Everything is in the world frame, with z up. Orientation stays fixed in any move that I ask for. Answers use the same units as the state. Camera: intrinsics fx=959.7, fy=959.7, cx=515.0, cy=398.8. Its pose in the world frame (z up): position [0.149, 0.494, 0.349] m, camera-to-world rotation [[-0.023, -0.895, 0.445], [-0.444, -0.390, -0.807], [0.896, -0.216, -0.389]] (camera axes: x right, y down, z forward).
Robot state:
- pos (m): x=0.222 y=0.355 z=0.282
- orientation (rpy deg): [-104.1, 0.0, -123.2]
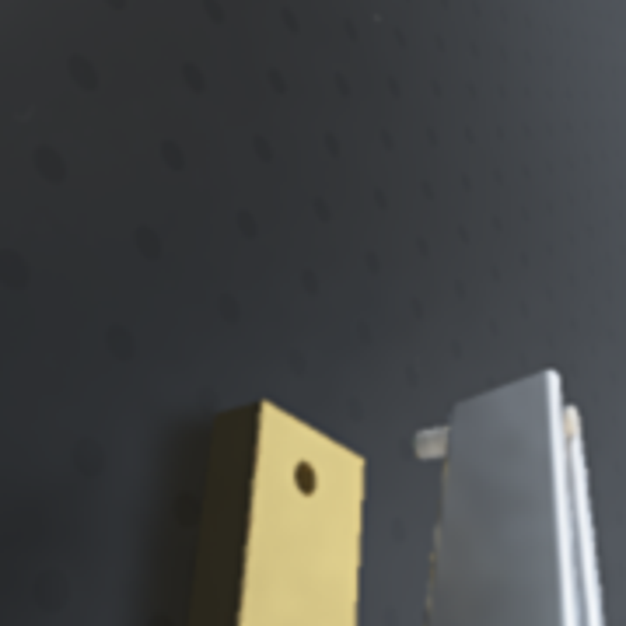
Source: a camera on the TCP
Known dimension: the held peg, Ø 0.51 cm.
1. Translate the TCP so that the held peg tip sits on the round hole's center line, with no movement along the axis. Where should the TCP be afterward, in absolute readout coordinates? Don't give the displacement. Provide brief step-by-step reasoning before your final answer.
Now at x=0.222 y=0.355 z=0.282
Move by x=-0.002 y=0.001 z=0.000
x: 0.222 - 0.002 = 0.220
y: 0.355 + 0.001 = 0.356
z: 0.282 + 0.000 = 0.282
Answer: x=0.220 y=0.356 z=0.282
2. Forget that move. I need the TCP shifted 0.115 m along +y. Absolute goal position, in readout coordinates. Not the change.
x=0.222 y=0.470 z=0.282
